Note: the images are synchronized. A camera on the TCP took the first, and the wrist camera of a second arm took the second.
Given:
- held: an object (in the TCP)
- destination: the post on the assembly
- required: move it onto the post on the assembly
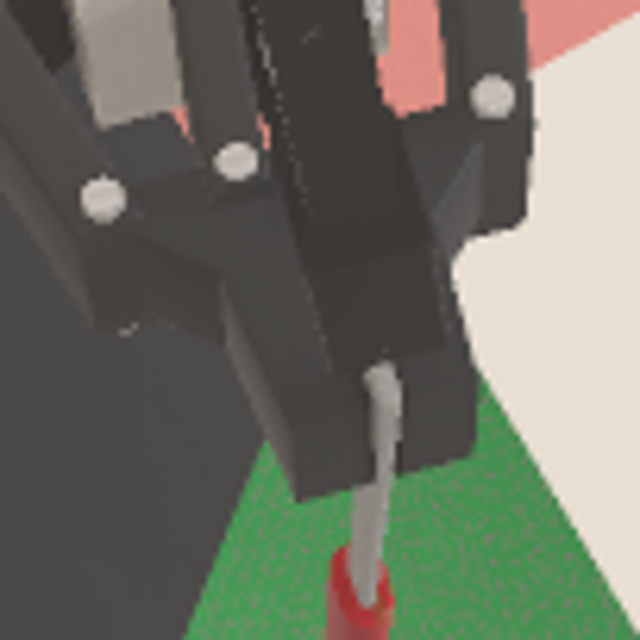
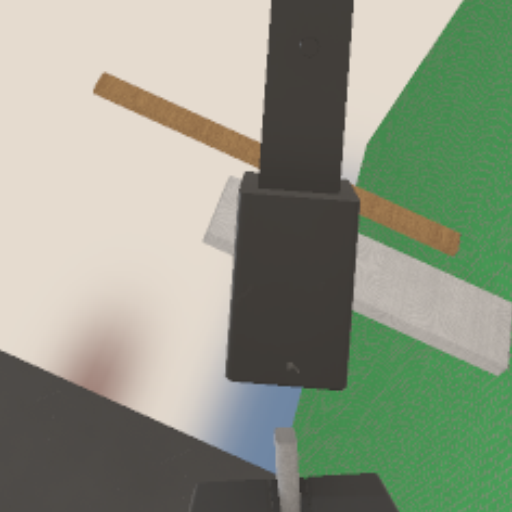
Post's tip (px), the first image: [384, 376]
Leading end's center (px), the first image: [372, 293]
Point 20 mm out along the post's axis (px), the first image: [394, 291]
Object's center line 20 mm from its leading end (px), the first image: [346, 177]
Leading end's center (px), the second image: [285, 358]
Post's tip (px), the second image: [285, 435]
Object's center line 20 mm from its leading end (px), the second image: [298, 169]
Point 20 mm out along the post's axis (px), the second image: [275, 249]
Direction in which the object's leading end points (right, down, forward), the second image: [-0.07, 1.00, 0.01]
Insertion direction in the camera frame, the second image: [0.05, 0.99, -0.14]
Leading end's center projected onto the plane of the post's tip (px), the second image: [289, 448]
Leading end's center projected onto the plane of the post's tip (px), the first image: [368, 332]
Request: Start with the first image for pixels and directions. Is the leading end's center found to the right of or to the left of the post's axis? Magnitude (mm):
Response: 2 mm left
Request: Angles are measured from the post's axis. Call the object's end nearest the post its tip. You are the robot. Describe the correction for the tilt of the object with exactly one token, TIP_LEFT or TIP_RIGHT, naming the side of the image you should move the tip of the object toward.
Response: TIP_LEFT
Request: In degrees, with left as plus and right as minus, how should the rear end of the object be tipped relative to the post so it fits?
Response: -9.3°
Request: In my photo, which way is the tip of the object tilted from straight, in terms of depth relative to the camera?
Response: Toward the camera
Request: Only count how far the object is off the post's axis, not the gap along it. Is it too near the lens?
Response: No
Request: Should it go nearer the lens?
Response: Yes
